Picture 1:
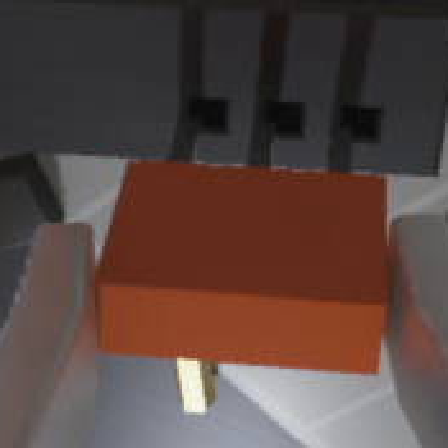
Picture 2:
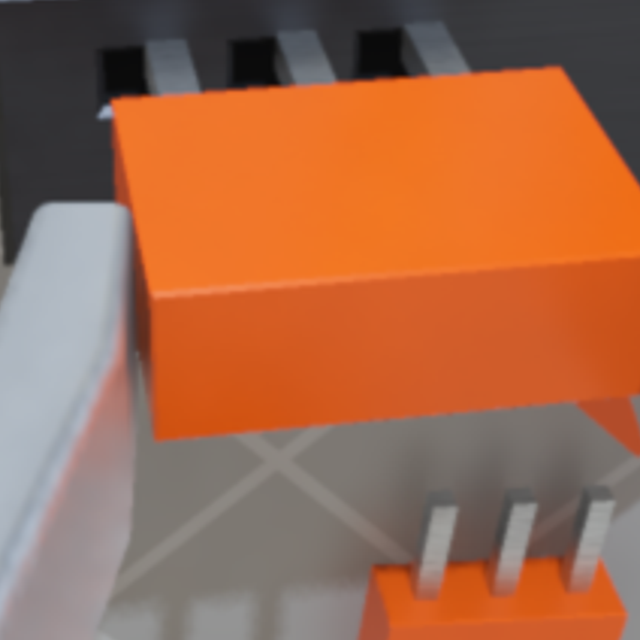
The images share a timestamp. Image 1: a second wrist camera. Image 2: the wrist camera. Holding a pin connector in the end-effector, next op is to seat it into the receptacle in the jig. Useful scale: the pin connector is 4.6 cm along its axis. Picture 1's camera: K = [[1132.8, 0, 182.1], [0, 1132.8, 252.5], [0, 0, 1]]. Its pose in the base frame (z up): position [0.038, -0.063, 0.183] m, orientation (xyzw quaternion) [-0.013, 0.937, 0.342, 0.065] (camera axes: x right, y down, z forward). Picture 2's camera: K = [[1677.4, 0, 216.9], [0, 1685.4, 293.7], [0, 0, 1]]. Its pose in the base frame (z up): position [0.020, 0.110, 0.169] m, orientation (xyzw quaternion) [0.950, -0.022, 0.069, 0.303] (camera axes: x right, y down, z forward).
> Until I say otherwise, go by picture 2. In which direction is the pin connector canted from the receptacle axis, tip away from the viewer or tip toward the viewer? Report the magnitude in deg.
0°
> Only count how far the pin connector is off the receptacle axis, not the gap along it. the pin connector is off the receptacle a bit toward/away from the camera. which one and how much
toward, 1.1 mm
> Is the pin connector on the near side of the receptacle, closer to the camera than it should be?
Yes
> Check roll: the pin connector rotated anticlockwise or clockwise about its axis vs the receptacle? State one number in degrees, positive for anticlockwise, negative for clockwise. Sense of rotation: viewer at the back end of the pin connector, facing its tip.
0
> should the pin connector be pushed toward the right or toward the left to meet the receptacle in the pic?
toward the left
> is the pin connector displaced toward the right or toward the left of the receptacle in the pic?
toward the right
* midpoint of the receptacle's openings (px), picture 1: (282, 120)
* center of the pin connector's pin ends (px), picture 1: (264, 131)
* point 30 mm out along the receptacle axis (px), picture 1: (268, 240)
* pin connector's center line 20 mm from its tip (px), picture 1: (253, 207)
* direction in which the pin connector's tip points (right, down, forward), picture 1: [0.13, -0.64, 0.76]
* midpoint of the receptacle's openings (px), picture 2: (263, 71)
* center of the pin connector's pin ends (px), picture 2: (294, 49)
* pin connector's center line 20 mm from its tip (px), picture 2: (338, 159)
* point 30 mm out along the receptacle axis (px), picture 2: (327, 250)
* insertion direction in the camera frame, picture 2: [-0.15, -0.57, 0.81]
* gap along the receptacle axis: 0.2 mm
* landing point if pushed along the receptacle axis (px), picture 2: (294, 48)
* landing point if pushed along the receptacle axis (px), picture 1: (264, 130)
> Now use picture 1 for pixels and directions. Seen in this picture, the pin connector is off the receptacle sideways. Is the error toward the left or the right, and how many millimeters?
Toward the left, 2.7 mm
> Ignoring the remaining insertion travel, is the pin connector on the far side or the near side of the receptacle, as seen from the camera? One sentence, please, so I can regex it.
It is on the far side.
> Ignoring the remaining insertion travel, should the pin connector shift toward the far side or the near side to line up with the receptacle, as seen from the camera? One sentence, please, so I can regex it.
It should shift toward the near side.
